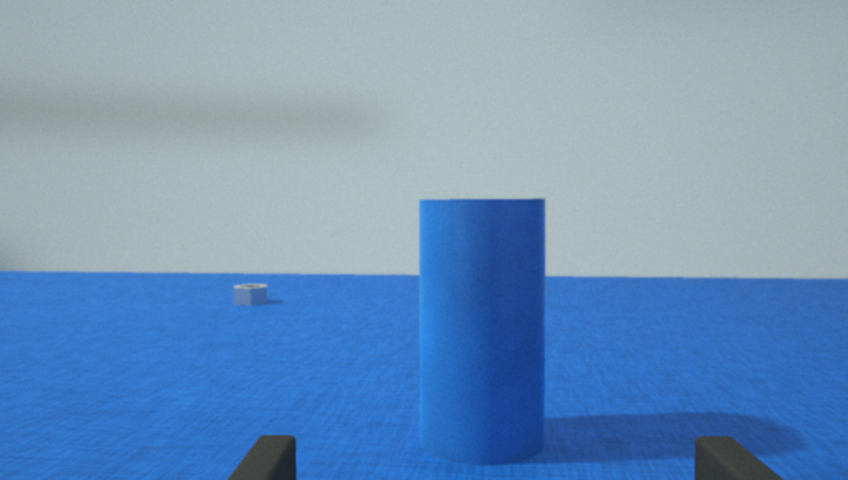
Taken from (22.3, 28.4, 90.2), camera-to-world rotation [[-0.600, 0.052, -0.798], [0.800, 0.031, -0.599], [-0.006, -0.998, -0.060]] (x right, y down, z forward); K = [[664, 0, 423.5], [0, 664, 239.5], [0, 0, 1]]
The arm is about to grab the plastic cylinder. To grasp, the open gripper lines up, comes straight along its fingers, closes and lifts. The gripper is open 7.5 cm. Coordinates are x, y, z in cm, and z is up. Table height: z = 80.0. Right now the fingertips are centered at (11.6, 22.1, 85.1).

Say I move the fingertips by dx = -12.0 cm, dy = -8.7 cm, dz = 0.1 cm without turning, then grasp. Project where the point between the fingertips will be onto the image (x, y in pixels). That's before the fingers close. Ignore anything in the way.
(462, 320)

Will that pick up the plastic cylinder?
Yes

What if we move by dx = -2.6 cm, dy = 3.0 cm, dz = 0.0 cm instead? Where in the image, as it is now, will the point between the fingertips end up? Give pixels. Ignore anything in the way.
(694, 461)

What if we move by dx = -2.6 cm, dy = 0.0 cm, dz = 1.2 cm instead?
(554, 377)

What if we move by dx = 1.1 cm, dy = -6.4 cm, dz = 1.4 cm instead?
(235, 360)

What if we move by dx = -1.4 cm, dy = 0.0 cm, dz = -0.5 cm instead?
(529, 469)

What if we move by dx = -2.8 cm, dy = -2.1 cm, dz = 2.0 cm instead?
(477, 330)
